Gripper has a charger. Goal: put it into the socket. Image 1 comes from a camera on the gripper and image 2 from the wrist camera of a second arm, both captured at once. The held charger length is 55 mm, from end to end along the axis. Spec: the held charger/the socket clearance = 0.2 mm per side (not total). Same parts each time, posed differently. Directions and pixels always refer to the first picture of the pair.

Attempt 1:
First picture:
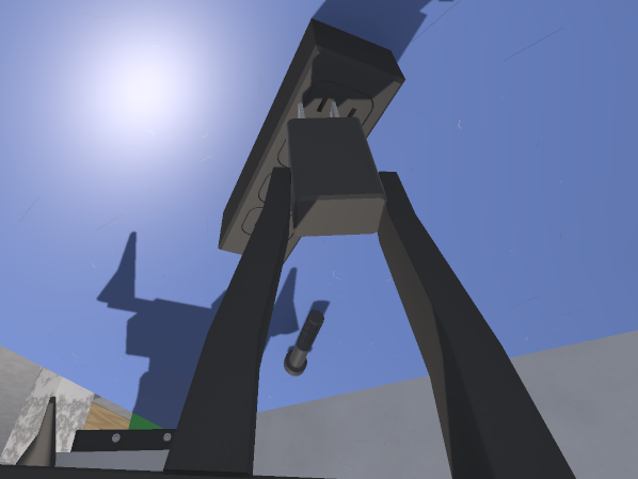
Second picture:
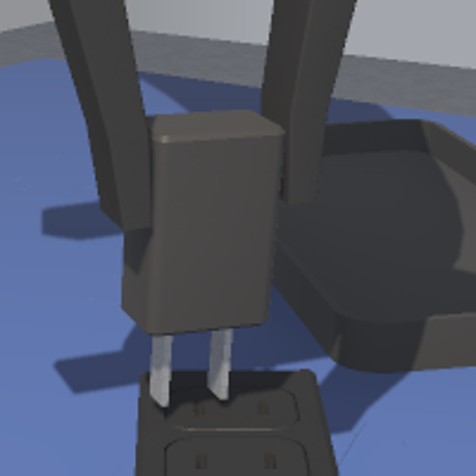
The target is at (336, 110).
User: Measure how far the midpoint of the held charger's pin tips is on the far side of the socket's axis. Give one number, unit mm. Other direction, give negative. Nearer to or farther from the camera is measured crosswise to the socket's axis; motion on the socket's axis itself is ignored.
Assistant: -4.1

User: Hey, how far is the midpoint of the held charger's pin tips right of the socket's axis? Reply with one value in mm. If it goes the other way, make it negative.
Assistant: -7.7

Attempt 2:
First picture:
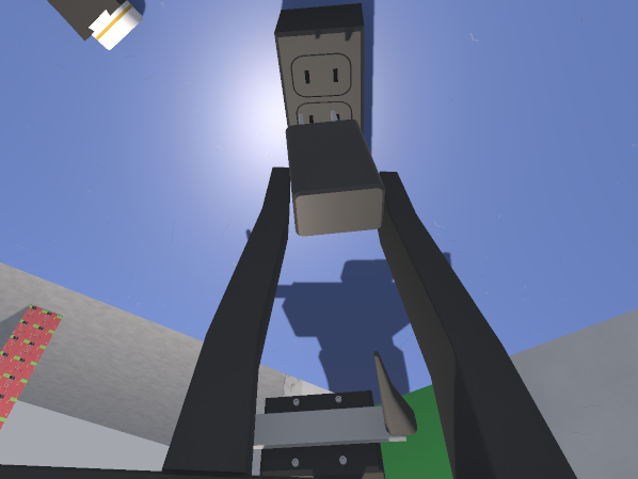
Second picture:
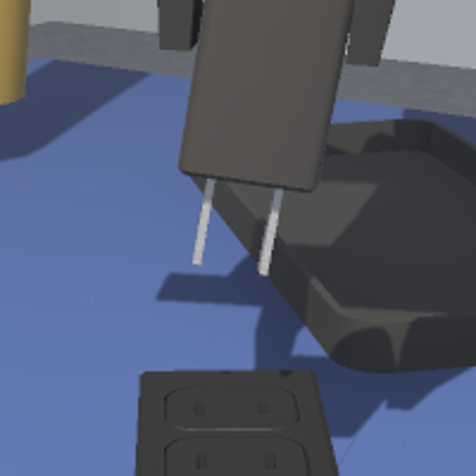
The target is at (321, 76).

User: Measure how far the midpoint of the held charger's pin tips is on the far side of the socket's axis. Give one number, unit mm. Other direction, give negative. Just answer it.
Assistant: 2.2

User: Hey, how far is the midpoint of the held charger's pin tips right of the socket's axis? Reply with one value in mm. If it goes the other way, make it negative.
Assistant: -0.6

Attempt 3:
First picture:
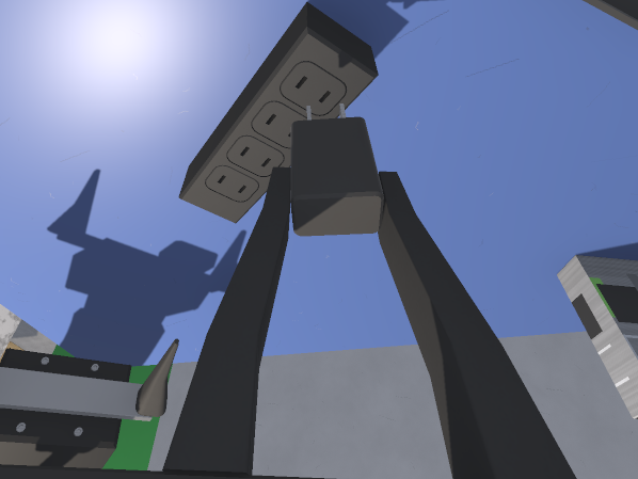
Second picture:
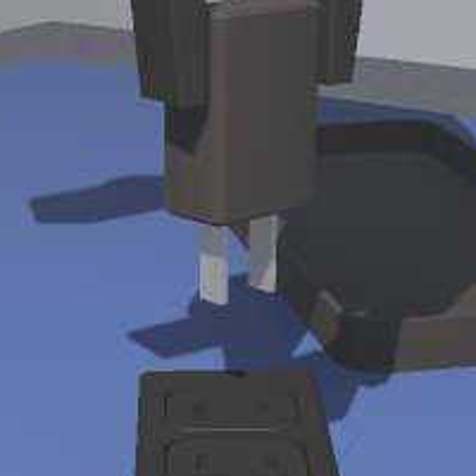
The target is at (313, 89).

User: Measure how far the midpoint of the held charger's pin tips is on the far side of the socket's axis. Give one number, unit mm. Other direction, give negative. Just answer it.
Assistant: -3.7

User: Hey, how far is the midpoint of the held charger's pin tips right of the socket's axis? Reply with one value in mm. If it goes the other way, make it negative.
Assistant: 4.6

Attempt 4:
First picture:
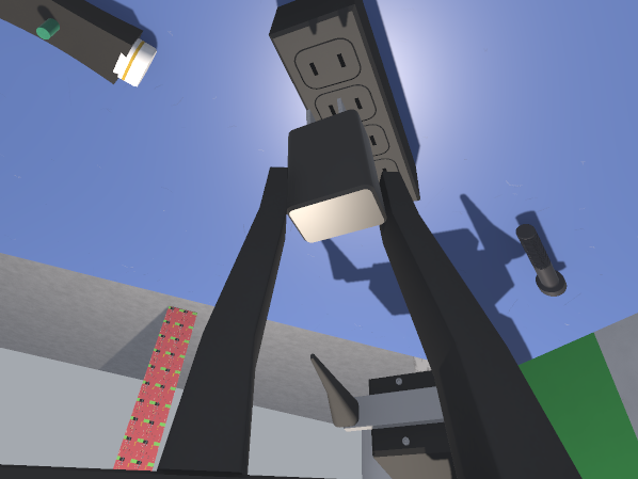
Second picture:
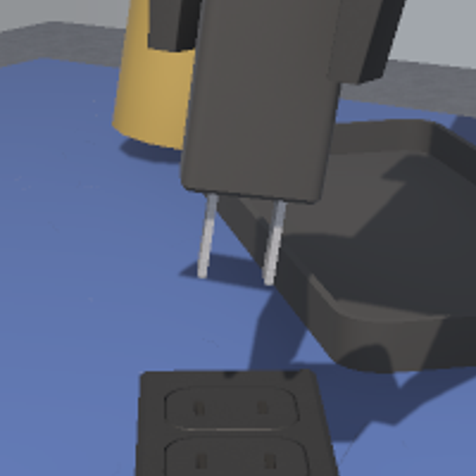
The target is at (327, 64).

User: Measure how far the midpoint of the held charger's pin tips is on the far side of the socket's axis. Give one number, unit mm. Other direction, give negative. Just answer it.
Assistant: 2.3

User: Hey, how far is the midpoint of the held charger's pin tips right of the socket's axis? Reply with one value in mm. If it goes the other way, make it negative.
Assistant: 1.1

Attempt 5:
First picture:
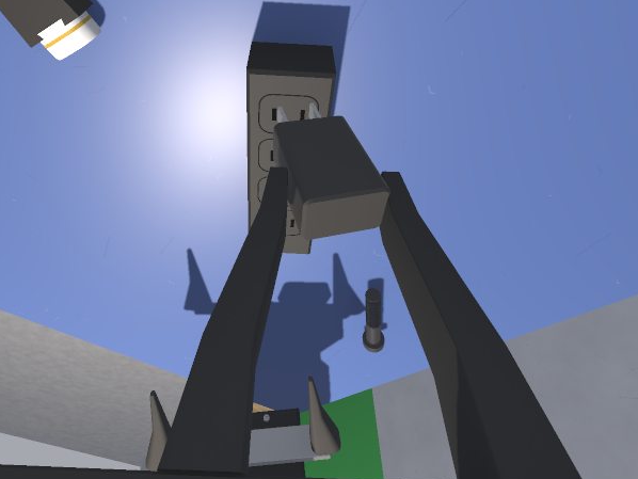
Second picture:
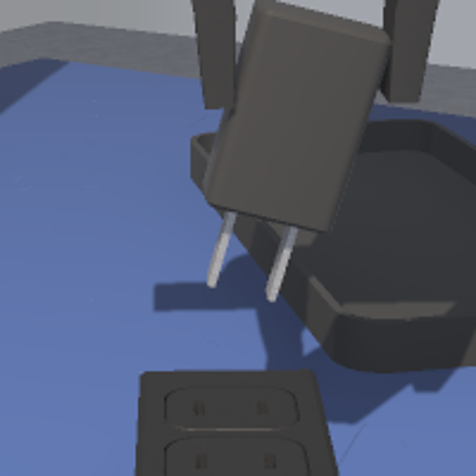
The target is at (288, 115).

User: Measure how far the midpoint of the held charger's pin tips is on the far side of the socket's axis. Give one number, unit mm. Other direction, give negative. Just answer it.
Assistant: -15.4

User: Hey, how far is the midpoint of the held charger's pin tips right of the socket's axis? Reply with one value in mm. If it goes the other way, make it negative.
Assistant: 2.8

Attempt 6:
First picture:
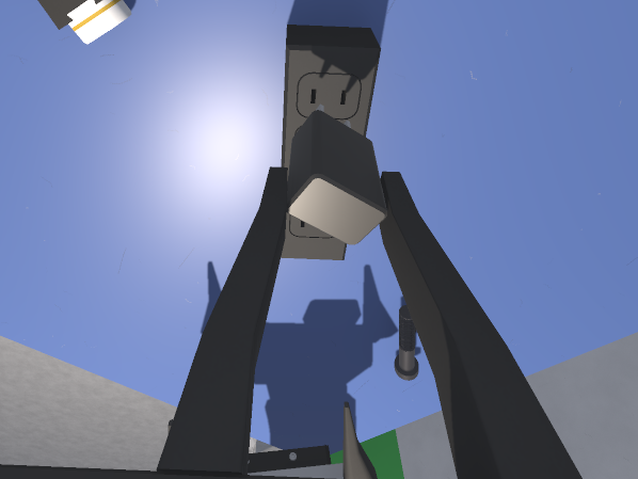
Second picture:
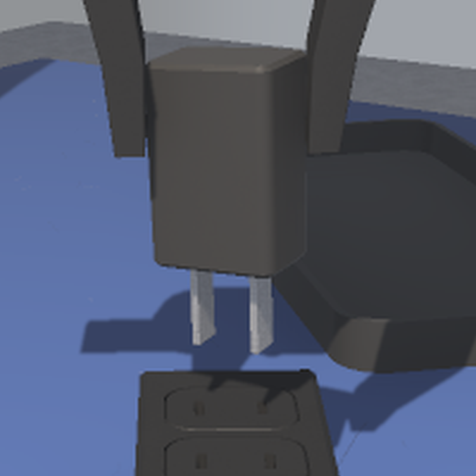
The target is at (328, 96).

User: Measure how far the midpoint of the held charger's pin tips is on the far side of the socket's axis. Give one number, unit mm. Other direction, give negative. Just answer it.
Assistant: 2.2

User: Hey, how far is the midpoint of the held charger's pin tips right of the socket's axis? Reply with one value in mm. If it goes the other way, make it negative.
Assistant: -0.5
